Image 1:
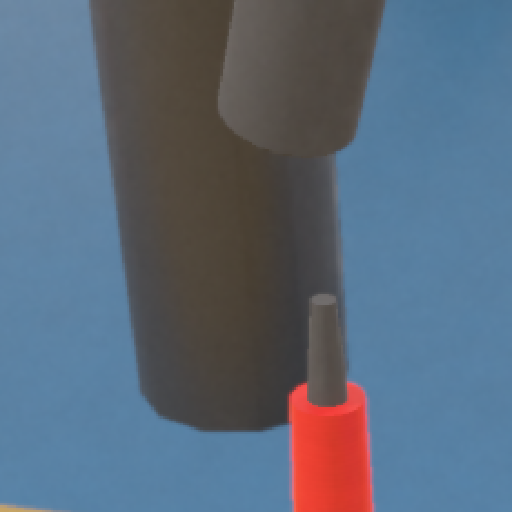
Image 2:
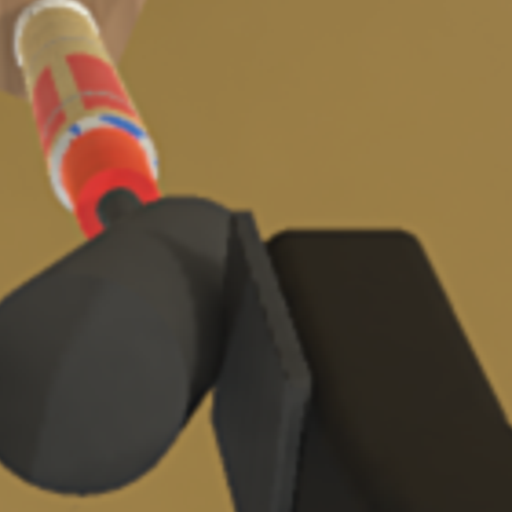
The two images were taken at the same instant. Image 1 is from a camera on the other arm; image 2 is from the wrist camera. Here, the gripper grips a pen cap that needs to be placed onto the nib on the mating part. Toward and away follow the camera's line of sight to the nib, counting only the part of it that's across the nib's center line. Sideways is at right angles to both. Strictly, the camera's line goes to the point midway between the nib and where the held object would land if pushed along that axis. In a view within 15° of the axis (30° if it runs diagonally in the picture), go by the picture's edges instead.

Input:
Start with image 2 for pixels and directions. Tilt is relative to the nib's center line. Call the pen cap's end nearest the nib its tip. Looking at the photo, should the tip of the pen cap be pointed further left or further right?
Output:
It should be pointed further left.
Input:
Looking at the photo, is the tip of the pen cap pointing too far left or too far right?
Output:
It's pointing too far right.
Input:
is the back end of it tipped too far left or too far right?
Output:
left
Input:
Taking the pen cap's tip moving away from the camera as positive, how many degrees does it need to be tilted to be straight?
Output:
-12°
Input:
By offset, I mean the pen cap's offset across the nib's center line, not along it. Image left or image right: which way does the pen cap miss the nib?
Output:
Image right
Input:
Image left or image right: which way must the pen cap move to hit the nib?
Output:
Image left
